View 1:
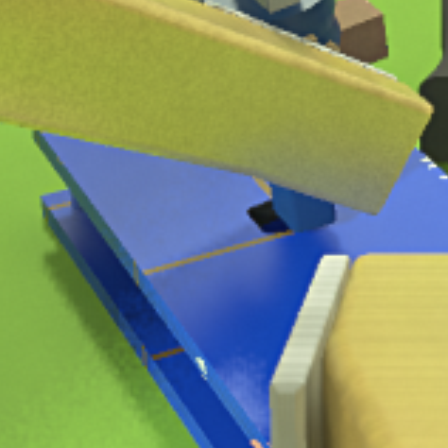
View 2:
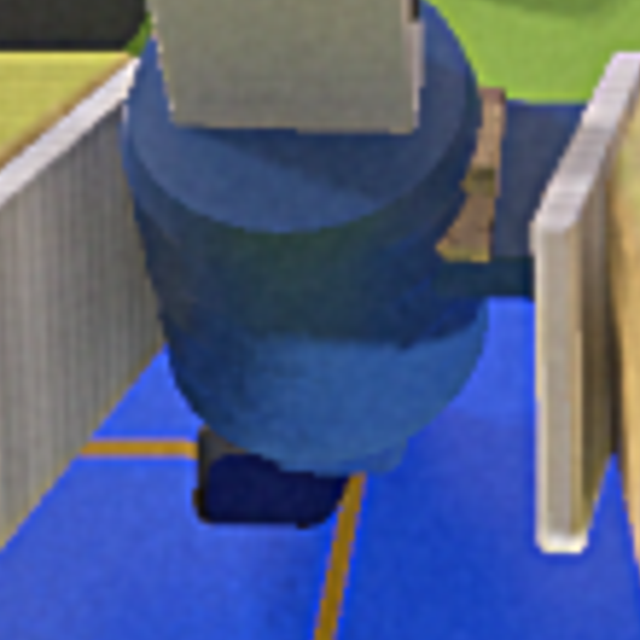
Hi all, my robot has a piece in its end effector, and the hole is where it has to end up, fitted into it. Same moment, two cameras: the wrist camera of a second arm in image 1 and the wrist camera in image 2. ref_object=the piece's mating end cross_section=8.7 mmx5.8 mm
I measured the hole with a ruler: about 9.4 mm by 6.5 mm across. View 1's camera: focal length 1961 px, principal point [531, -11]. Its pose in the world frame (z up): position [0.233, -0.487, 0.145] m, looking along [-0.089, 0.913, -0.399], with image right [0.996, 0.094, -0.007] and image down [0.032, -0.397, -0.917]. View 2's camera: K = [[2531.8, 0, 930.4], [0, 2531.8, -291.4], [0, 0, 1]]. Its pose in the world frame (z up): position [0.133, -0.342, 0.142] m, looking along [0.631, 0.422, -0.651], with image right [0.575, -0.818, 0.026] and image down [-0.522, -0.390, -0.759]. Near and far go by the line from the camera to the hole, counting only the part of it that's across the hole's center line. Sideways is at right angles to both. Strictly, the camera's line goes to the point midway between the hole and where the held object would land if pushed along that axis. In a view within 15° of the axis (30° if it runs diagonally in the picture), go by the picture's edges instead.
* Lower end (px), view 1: [303, 213]
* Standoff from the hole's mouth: 1.6 mm
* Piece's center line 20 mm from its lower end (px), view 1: [282, 85]
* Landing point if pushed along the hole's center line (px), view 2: [347, 443]
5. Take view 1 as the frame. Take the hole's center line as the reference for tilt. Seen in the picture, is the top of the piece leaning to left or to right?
left
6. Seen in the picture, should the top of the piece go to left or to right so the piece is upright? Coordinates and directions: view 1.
right
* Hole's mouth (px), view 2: [273, 472]
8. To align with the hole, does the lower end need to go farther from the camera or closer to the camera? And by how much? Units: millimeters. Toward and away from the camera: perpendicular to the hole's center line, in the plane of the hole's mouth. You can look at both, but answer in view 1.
2.8 mm farther
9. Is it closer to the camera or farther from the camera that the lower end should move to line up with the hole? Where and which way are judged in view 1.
Farther
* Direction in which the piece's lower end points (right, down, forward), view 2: [-0.11, 0.67, 0.74]
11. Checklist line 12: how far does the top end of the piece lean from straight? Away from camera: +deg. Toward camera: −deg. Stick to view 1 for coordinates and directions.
-7°
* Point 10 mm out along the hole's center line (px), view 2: [246, 367]
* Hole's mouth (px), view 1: [279, 215]
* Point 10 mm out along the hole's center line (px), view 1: [274, 147]
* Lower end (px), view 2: [343, 426]
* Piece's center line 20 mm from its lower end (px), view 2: [319, 245]
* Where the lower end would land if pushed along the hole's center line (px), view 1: [304, 224]
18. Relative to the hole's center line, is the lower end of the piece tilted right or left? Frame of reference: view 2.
Left
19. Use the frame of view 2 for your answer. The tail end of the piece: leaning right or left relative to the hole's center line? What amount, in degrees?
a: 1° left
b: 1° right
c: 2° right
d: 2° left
c
